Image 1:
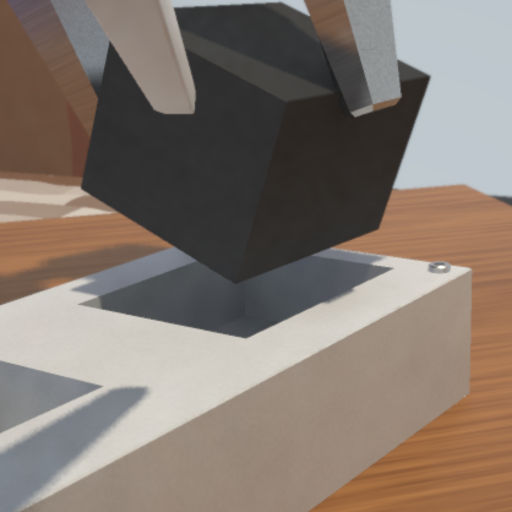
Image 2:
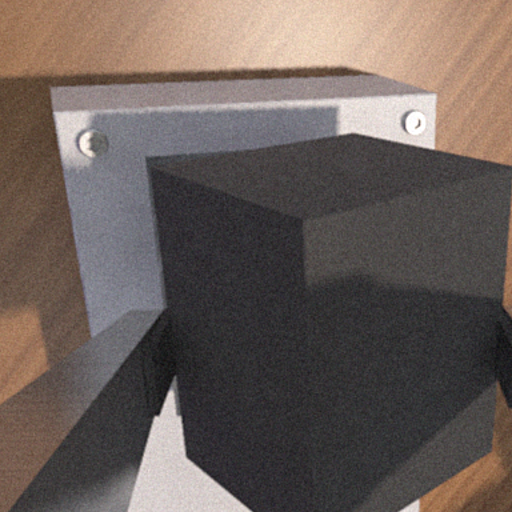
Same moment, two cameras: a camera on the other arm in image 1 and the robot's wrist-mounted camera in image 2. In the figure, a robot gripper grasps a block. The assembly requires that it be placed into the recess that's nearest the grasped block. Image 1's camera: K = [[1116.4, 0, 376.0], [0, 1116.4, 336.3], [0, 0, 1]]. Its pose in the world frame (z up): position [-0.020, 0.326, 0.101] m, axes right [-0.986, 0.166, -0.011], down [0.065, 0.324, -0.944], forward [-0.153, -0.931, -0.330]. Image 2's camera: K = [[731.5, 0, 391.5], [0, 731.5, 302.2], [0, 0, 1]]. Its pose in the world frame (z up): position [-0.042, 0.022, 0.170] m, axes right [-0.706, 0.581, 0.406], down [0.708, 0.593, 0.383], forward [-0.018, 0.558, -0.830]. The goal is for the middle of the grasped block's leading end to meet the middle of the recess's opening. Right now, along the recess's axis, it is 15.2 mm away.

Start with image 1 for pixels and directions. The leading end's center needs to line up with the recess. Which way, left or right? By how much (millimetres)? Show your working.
Leading end at (238, 211), recess at (243, 285)
Gap along the axis ≈ 15.2 mm
Pushed straight in, it lands at (241, 277)
Its miss has a component of 1.4 px left
Scale that way ≈ 4.56 px/mm
Offset = 1.4 / 4.56 = 0.3 mm
Final answer: 0.3 mm right
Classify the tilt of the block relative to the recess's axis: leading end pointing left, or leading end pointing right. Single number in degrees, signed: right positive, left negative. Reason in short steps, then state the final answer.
Leading end at (238, 211)
30 mm back along its center line: (273, 82)
If it were straight, that would be at (230, 71)
The difference has a component of 41.4 px right
At about 4.83 px/mm, that's 41.4 / 4.83 = 8.6 mm
Its back end leans asin(8.6 / 30) = 17° that way, so its leading end points left
Final answer: -17
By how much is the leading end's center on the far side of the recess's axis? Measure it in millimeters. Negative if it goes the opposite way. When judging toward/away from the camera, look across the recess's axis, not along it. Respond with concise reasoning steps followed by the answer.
Image 1: leading end at (238, 211), recess at (243, 285)
Image 2: leading end at (270, 291), recess at (270, 281)
Let g be the gap along the axis, d the offset away from image 1's camera, and s the offset to the right in image 1
s ≈ -0.3 mm
In image 1 it looks 16.3 mm out along the axis: 0.96 g + 0.28 d = 16.3
In image 2 it looks 1.5 mm out along the axis: 0.45 g - 0.89 d - 0.12 s = 1.5
Solving: g = 15.2 mm, d = 6.0 mm
Final answer: 6.0
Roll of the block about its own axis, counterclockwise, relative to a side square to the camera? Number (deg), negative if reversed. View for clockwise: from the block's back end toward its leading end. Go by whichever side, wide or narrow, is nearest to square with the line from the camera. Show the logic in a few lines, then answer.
Across its leading end, its midline runs from (167, 169) to (313, 255)
Square to the camera, that would run from (143, 184) to (330, 237)
So it's rolled about 33° clockwise
Final answer: -33
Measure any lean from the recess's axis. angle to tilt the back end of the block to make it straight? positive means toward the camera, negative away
-12°
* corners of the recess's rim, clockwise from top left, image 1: (76, 304), (241, 244), (394, 268), (246, 338)
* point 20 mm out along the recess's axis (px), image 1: (238, 195)
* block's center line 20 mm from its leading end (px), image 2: (340, 324)
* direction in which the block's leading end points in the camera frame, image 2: [-0.70, -0.29, 0.65]
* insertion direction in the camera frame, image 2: [-0.41, -0.38, 0.83]
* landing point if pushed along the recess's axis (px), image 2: (250, 263)
